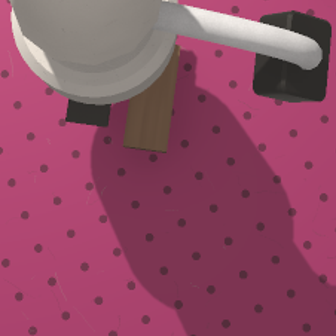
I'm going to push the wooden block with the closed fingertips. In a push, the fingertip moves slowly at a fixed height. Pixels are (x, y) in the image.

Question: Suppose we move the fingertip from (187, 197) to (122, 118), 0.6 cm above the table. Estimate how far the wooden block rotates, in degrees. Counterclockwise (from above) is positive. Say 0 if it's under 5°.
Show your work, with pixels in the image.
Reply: In the image, it goes mostly up.
The center of mass is at (152, 96).
The push's line passes left of the center of mass.
Pushing up, left of the center of mass, turns it clockwise.
Answer: -32
